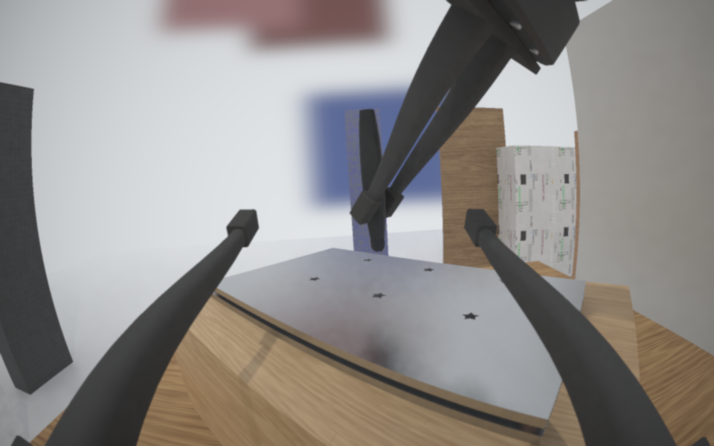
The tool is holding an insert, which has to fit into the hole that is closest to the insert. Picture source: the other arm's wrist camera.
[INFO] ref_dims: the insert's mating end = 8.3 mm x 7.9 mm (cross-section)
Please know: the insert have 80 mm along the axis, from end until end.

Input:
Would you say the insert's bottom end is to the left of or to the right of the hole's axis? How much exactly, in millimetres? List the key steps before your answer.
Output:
Lower end at (378, 250), hole at (378, 295)
Gap along the axis ≈ 26.2 mm
Pushed straight in, it lands at (380, 293)
Its miss has a component of 2.2 px to the right
Scale that way ≈ 1.69 px/mm
Offset = 2.2 / 1.69 = 1.3 mm
Final answer: 1.3 mm right
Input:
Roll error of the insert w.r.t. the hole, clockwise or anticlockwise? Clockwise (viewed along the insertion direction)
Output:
Anticlockwise
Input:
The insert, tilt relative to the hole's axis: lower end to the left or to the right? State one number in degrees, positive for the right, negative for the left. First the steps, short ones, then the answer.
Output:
Lower end at (378, 250)
50 mm back along its center line: (371, 163)
If it were straight, that would be at (373, 163)
The difference has a component of 1.7 px to the left
At about 1.79 px/mm, that's 1.7 / 1.79 = 0.9 mm
Its back end leans asin(0.9 / 50) = 1° that way, so its lower end points to the right
Final answer: 1
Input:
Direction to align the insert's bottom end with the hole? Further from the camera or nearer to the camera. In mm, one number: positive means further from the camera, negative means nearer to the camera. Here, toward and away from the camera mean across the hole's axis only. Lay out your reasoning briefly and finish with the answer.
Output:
Lower end at (378, 250), hole at (378, 295)
Gap along the axis ≈ 26.2 mm
Pushed straight in, it lands at (380, 293)
Its miss has a component of 2.3 px further from the camera
Scale that way ≈ 0.61 px/mm
Offset = 2.3 / 0.61 = 3.8 mm
Final answer: -3.8
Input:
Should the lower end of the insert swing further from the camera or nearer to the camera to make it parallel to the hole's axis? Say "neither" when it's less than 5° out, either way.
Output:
neither
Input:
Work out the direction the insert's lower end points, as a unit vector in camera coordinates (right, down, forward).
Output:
[0.09, 0.98, 0.18]
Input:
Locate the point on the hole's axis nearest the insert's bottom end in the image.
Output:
(376, 252)
